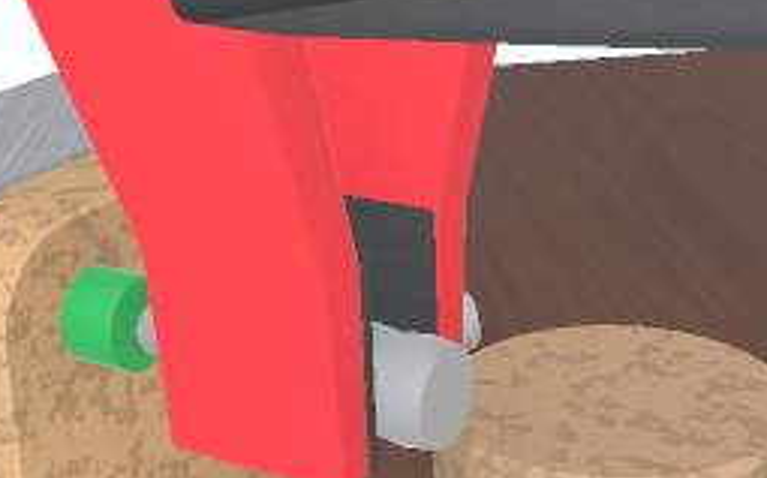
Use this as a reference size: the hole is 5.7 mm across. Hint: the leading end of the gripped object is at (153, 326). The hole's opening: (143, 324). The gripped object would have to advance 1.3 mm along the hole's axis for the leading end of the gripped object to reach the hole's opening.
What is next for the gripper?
It's lined up and straight, so push it straight in.
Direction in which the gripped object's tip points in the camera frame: [-0.82, -0.17, 0.55]
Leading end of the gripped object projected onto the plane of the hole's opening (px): (143, 323)
